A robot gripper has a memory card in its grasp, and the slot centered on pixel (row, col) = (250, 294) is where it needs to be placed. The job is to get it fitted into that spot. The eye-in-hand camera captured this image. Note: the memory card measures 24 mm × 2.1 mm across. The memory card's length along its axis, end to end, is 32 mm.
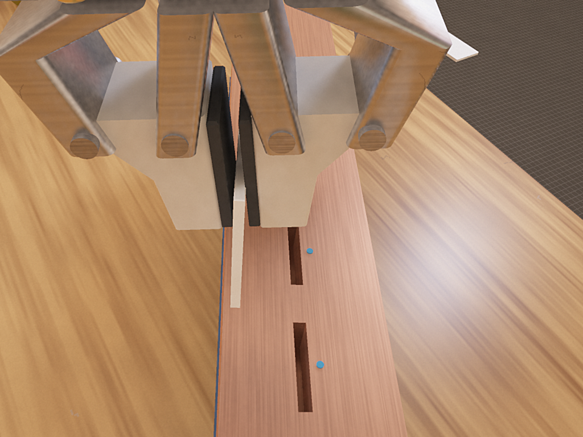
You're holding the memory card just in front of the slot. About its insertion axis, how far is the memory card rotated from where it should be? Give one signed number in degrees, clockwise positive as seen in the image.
+1.6°

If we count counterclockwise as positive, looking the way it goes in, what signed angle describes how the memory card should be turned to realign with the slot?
1.6°

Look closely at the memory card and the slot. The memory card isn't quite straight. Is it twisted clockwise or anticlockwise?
clockwise

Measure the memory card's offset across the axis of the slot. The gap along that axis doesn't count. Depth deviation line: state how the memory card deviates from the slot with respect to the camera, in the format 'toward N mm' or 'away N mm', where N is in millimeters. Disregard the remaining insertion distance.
toward 29.5 mm

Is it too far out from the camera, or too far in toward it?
Too far in toward the camera, 29.5 mm.

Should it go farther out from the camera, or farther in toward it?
Farther out from the camera, 29.5 mm.

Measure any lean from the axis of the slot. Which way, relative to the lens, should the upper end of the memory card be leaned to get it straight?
Toward the lens

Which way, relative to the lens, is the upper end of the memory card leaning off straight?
Away from the lens

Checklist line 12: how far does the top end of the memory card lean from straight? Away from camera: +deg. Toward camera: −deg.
2.0°

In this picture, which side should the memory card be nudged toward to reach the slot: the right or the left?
It should be nudged toward the right.

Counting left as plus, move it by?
-14.2 mm

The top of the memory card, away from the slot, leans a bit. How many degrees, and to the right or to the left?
2.0° to the left

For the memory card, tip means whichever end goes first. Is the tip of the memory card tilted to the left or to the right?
The tip is tilted to the right.

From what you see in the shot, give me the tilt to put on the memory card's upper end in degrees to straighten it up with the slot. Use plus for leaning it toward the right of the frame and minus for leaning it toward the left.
2.0°
